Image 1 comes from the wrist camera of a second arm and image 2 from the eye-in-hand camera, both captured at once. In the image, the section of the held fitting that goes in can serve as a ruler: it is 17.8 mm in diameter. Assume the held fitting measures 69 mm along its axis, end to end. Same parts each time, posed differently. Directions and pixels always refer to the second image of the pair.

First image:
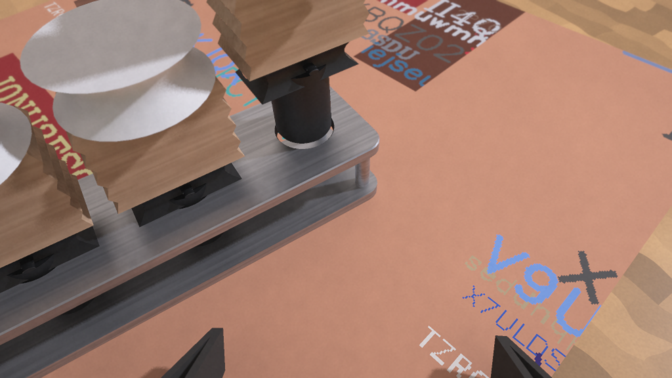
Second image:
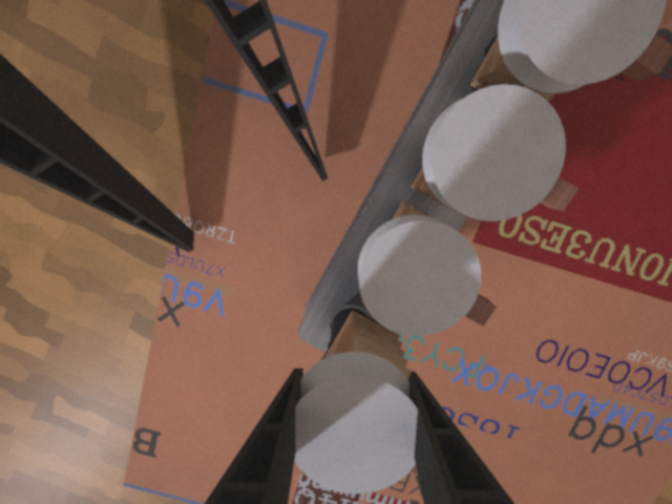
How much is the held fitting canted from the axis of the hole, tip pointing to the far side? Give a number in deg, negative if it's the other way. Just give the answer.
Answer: 0
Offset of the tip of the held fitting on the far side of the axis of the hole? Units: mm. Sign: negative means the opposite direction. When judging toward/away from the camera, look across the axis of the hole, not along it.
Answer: 0.0
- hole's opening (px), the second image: (351, 324)
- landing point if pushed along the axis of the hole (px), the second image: (351, 324)
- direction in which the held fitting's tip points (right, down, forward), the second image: [0.02, -0.24, 0.97]

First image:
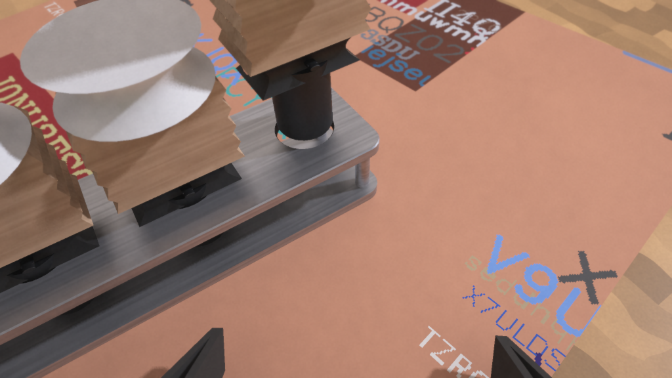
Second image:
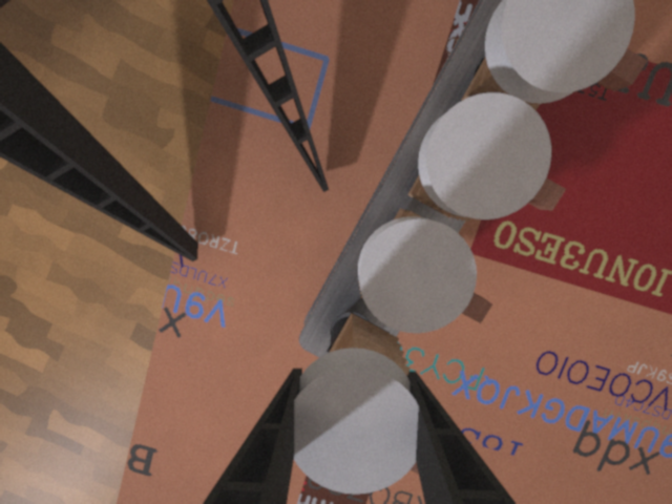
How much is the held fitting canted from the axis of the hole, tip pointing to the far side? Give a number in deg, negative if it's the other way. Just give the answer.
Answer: 0
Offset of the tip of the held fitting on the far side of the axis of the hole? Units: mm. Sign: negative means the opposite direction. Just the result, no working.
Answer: 0.2
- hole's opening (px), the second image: (351, 332)
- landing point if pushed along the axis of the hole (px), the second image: (350, 332)
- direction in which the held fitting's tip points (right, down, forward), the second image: [0.02, -0.15, 0.99]

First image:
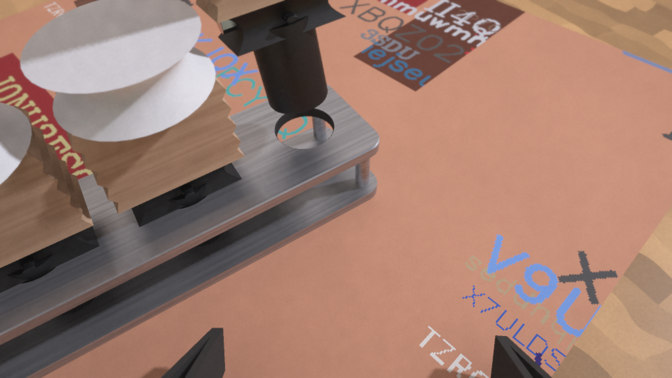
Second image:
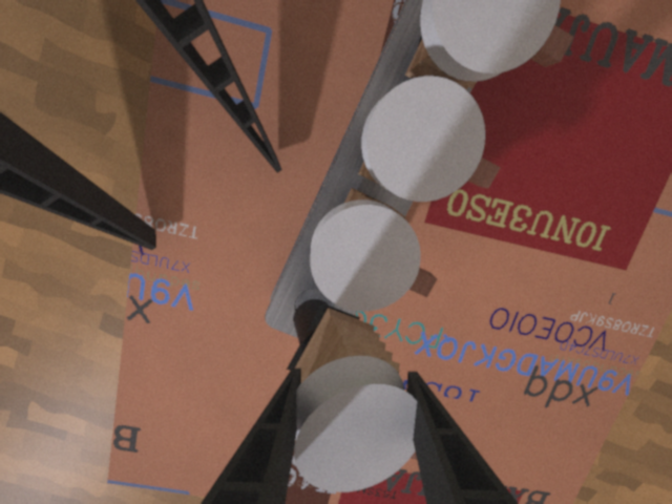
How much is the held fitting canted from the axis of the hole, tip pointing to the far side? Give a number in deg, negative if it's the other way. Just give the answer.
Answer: -4
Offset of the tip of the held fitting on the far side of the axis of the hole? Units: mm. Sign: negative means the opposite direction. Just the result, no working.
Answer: -1.7
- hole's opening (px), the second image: (314, 307)
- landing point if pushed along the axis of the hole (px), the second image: (313, 304)
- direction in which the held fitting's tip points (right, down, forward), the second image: [-0.25, -0.33, 0.91]

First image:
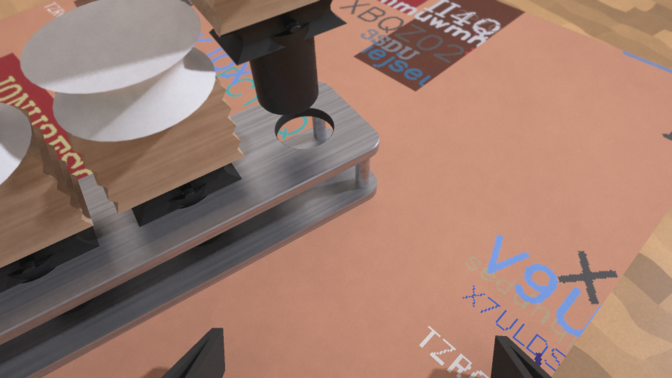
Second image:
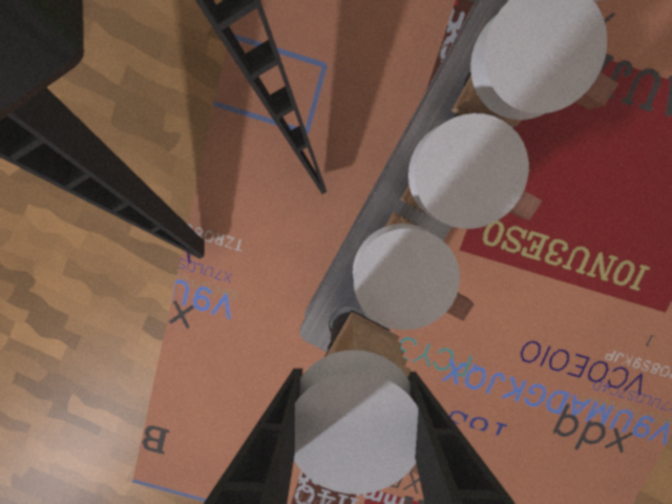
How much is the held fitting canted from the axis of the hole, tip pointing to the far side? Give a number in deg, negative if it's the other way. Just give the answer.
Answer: 0
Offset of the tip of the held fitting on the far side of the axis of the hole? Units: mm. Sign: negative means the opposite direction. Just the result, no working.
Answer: -4.3
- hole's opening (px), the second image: (348, 324)
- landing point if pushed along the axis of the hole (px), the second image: (350, 316)
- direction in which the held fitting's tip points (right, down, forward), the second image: [0.02, -0.20, 0.98]

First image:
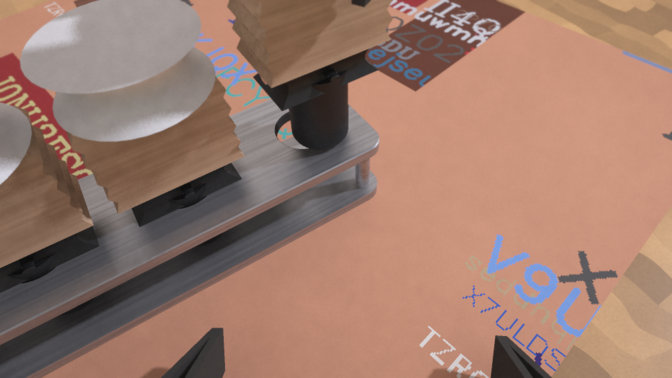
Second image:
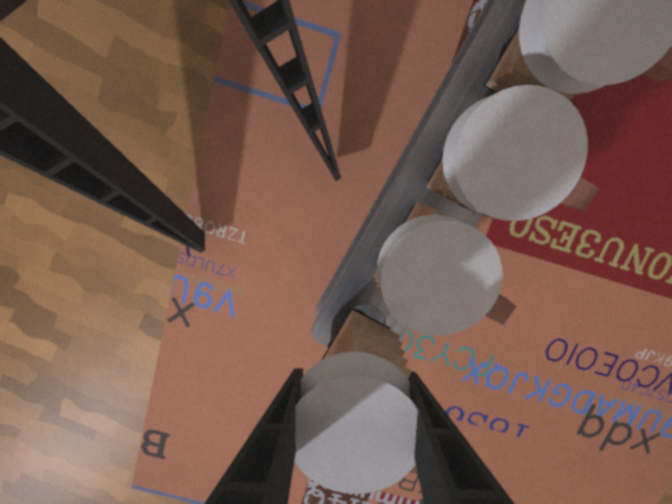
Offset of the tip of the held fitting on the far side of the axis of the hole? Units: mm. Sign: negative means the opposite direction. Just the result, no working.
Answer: -0.7
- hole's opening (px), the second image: (364, 324)
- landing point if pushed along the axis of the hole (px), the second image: (351, 324)
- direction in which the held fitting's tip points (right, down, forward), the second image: [0.02, -0.24, 0.97]
